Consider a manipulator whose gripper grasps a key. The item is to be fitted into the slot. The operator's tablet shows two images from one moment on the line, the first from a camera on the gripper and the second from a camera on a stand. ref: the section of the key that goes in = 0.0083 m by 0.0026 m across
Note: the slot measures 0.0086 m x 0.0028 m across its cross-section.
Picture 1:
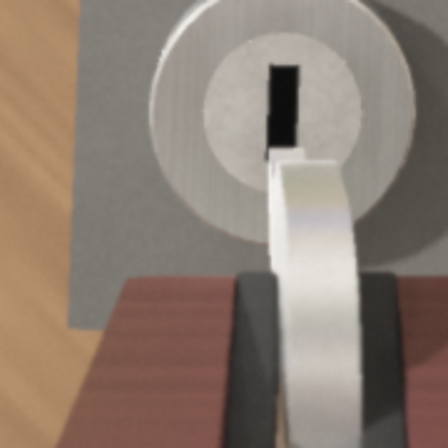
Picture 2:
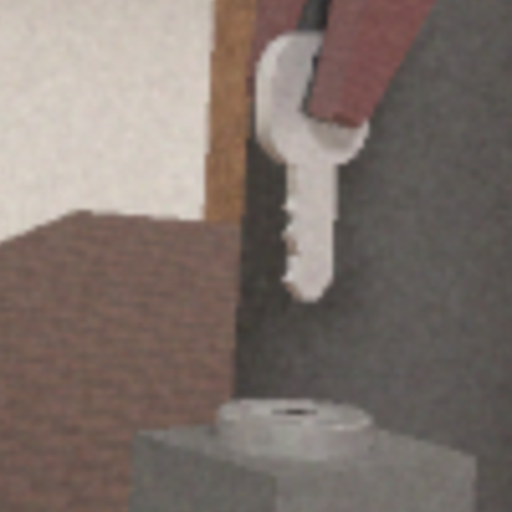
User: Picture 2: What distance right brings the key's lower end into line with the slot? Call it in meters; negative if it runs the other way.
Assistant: -0.0006
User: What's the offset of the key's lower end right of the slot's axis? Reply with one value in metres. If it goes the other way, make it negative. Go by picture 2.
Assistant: +0.0006
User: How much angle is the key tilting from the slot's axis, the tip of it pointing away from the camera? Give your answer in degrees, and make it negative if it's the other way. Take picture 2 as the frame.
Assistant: -2
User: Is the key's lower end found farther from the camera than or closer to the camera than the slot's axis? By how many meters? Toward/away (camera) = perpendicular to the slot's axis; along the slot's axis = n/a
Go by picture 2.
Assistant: farther, 0.0005 m
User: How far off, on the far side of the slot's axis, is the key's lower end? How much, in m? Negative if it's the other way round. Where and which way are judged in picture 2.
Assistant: +0.0005
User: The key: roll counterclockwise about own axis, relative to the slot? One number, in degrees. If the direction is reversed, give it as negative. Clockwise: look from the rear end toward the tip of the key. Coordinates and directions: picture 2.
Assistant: +2
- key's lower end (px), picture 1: (285, 184)
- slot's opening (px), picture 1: (282, 112)
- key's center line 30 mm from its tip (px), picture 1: (310, 352)
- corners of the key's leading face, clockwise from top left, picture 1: (269, 168), (301, 168), (301, 200), (269, 201)
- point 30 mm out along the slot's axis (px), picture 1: (287, 226)
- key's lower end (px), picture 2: (305, 299)
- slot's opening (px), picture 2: (295, 412)
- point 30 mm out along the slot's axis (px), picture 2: (305, 223)
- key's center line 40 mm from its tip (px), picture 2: (316, 42)
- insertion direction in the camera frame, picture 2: [-0.07, 0.98, 0.20]
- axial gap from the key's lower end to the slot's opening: 0.0181 m
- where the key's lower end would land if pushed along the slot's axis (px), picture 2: (299, 412)
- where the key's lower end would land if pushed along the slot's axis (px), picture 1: (282, 121)
